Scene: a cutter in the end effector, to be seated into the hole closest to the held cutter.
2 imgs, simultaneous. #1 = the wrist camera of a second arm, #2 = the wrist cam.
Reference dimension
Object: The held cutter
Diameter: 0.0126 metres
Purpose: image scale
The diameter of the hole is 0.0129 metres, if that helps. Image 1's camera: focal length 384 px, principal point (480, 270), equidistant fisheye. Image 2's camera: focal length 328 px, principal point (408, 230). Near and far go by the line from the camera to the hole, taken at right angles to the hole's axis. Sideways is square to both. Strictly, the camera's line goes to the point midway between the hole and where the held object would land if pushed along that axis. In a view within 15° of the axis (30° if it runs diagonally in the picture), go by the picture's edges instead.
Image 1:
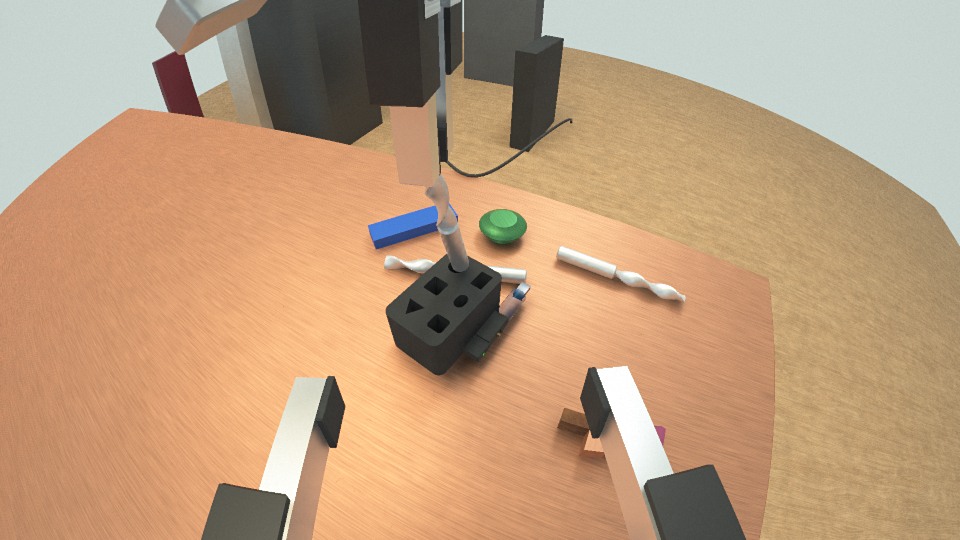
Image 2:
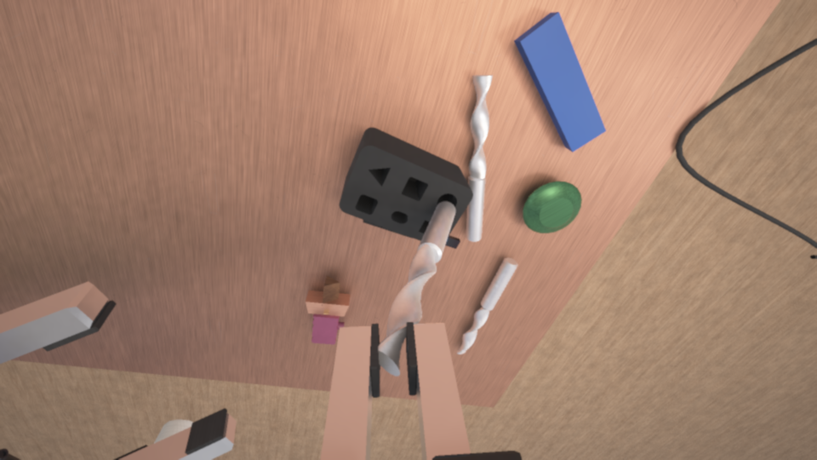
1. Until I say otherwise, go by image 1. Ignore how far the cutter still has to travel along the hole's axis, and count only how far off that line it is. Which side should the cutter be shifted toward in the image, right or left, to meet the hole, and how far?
Left, 2.8 mm
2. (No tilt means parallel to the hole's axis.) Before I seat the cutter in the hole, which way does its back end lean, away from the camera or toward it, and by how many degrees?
Toward the camera, by 17.1 degrees.
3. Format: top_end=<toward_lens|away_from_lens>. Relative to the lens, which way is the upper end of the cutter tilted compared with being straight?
top_end=toward_lens
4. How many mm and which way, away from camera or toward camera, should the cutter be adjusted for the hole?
1.8 mm away from the camera.
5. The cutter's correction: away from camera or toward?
Away from the camera.
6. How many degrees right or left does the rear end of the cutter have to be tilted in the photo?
7.7° right.
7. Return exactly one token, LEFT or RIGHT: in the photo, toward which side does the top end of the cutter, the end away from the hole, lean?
LEFT
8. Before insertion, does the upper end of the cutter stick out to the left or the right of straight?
left
